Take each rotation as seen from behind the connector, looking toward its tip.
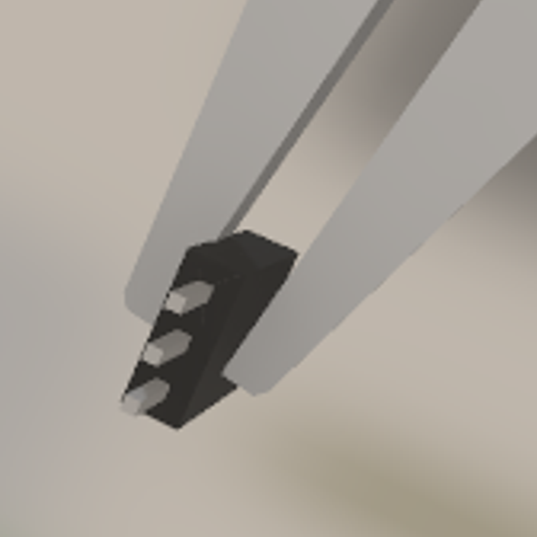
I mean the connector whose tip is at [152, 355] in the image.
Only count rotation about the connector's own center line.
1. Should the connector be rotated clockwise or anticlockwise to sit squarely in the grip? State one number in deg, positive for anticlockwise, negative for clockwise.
+10.2
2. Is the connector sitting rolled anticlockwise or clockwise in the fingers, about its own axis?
Clockwise
